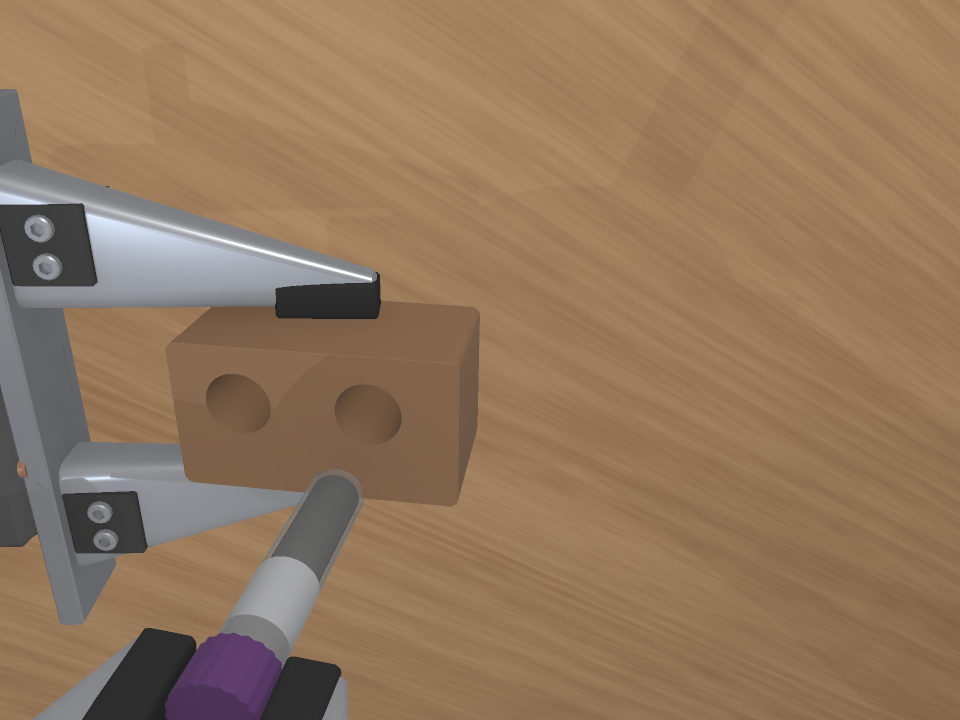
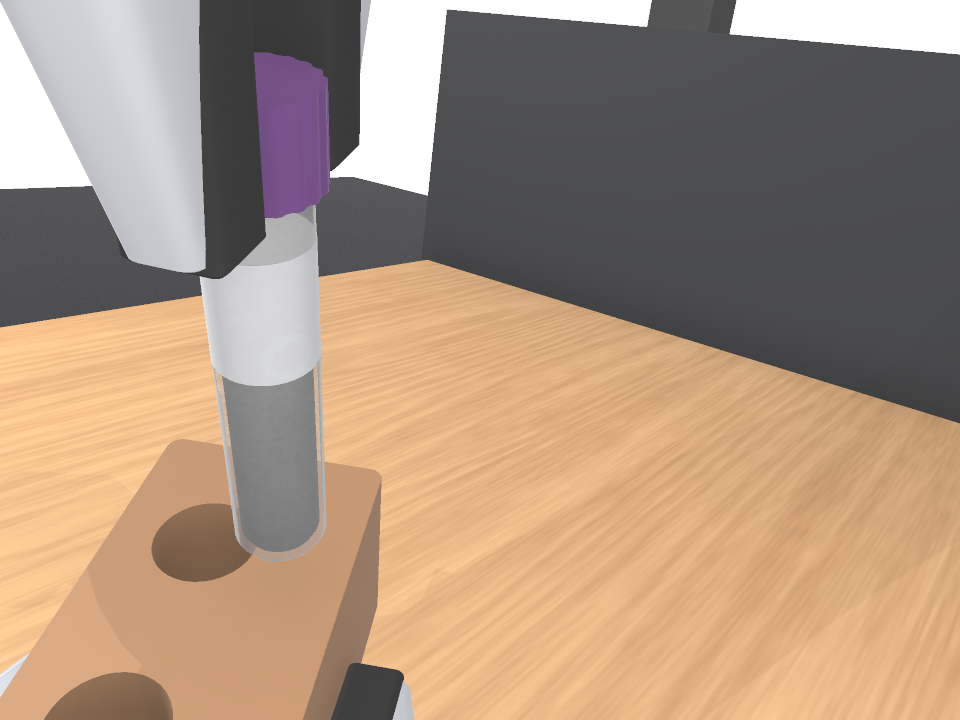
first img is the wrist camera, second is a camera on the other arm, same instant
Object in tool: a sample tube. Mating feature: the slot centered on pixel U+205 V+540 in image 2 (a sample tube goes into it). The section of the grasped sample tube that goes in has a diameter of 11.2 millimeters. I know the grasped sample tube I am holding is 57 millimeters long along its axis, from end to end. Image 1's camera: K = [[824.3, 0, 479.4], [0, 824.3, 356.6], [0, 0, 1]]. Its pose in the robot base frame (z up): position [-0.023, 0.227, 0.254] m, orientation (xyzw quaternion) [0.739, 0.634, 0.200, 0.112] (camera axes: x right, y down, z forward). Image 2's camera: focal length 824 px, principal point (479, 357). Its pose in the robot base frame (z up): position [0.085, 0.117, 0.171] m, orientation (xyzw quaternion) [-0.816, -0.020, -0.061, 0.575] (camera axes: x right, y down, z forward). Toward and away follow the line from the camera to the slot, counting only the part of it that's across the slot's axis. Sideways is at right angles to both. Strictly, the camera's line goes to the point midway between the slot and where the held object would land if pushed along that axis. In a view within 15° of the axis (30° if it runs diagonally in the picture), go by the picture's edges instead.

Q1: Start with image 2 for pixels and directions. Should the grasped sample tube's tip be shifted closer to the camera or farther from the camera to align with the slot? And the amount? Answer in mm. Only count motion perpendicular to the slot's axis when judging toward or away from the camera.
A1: 9.0 mm farther
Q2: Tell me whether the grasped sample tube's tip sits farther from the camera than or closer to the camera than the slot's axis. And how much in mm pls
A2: 9.0 mm closer
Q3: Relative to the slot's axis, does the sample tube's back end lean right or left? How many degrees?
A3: 0.6° left
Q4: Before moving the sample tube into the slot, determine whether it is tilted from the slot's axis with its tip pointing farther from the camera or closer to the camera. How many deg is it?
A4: 1.3° farther
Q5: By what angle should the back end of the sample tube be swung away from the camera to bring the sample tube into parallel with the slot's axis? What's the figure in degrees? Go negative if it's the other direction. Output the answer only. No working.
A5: 1.3
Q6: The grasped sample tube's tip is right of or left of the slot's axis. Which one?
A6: Right
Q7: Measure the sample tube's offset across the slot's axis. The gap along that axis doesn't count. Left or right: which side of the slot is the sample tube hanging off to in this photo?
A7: right
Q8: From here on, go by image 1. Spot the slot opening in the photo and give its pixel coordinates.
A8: (368, 414)
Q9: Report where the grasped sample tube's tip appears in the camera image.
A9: (338, 490)
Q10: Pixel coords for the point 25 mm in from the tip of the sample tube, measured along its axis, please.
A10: (294, 571)
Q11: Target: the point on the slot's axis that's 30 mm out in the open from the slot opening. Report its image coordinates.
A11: (323, 498)
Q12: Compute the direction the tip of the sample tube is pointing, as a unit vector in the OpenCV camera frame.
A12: [0.16, -0.42, 0.90]
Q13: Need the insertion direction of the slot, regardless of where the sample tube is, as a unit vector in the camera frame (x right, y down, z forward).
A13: [0.13, -0.42, 0.90]
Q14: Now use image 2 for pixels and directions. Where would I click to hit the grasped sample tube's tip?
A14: (281, 529)
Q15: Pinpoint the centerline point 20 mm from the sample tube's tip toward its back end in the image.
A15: (271, 409)
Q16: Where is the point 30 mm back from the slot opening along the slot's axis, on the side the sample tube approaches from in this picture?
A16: (179, 366)
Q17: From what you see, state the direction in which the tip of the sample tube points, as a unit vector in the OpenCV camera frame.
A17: [-0.09, 0.79, 0.60]
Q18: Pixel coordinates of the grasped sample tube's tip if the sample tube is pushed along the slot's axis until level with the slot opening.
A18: (284, 578)
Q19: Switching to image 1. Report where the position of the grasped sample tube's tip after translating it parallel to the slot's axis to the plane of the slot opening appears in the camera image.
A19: (351, 465)
